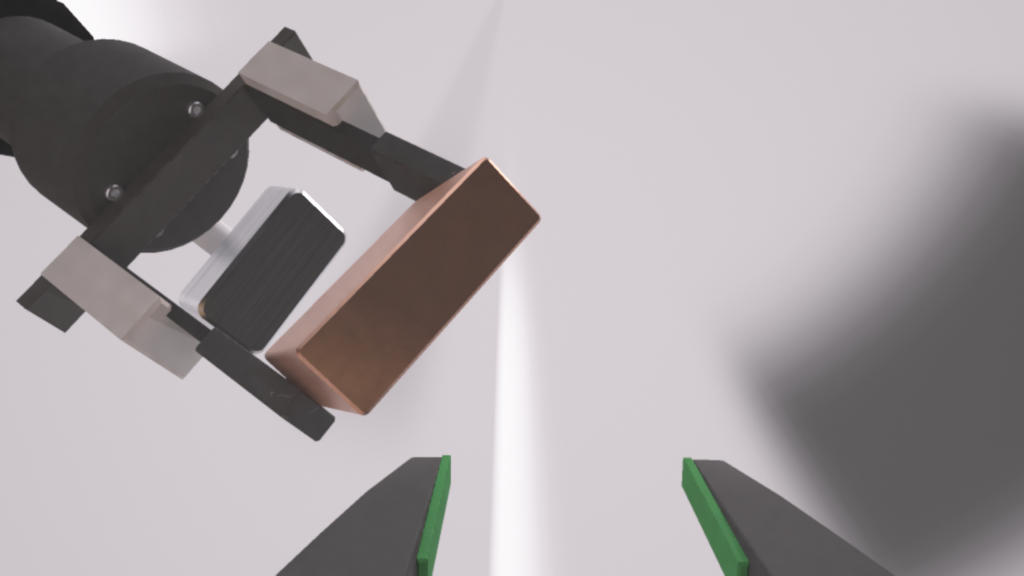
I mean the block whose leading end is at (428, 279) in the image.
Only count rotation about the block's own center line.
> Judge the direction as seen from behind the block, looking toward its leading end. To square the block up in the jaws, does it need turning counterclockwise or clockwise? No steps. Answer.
Clockwise
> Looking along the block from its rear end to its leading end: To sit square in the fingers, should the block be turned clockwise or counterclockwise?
Clockwise
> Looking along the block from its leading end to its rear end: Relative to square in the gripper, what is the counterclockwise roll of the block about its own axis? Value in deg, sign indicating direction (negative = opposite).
-5
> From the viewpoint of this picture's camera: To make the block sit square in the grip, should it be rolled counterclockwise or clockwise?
Counterclockwise
